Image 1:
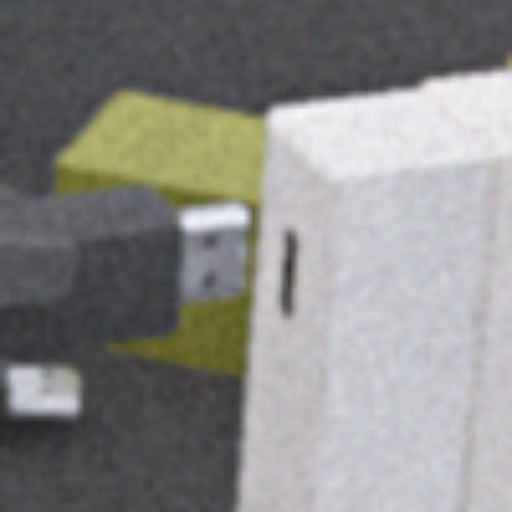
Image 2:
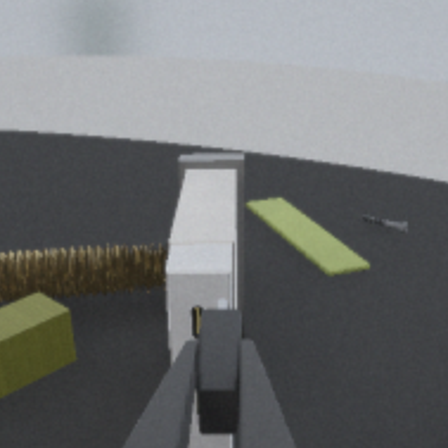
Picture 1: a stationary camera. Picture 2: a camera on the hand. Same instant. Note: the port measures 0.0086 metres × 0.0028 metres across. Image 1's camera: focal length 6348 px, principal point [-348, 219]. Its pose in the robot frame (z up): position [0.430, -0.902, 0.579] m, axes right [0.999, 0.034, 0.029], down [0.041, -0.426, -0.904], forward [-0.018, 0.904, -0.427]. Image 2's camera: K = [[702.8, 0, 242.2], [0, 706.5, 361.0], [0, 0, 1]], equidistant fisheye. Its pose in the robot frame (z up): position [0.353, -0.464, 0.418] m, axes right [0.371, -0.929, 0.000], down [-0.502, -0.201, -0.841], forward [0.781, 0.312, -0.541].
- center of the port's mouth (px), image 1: [289, 274]
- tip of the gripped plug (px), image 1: [239, 249]
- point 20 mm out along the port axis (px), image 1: [77, 302]
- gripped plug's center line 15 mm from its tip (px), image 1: [78, 271]
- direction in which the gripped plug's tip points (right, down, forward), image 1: [0.94, -0.12, 0.32]
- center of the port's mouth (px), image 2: [198, 322]
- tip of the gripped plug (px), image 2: [222, 315]
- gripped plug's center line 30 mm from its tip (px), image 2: [218, 400]
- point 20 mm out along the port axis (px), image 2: [192, 372]
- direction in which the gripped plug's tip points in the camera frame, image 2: [0.00, -0.54, 0.84]
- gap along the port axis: 7.8 mm
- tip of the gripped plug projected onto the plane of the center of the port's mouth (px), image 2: [223, 298]
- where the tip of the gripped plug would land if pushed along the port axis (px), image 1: [322, 238]

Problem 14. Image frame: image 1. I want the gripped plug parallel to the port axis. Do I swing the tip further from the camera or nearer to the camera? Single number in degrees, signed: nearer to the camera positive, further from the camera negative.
0

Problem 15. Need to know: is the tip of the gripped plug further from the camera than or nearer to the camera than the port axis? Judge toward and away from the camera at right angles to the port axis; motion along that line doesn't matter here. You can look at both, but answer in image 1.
nearer

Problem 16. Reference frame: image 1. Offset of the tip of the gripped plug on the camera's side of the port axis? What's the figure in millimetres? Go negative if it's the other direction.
7.9

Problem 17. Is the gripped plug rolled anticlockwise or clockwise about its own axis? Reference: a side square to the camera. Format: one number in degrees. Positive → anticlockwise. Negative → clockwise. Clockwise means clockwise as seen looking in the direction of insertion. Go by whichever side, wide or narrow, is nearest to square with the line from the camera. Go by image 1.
-28
